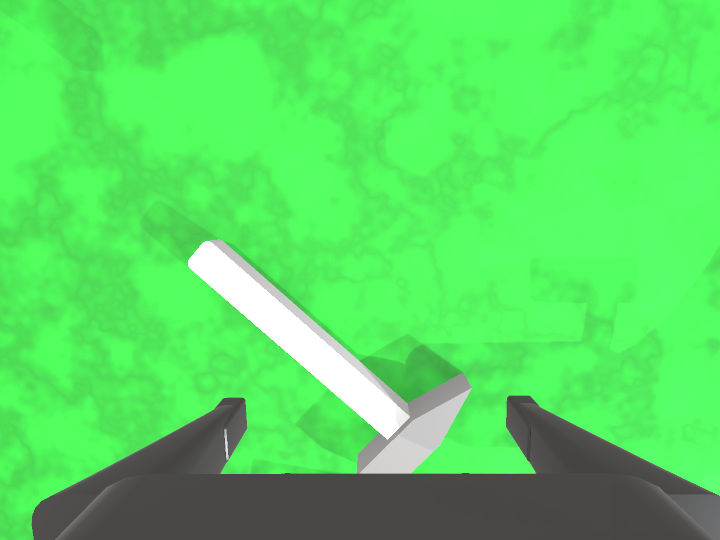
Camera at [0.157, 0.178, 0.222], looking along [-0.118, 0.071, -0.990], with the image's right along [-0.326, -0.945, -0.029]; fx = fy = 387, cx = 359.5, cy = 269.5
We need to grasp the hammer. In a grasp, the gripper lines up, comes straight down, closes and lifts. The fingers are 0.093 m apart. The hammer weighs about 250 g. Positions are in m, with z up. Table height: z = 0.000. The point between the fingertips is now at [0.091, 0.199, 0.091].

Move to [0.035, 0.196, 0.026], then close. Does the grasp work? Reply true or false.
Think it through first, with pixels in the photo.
Open fingertips: [327, 443] and [500, 442]
Their height above the table: 0.026 m
Way in: clear.
Between the pads: nothing. They close 0.005 m short of it.
Answer: false
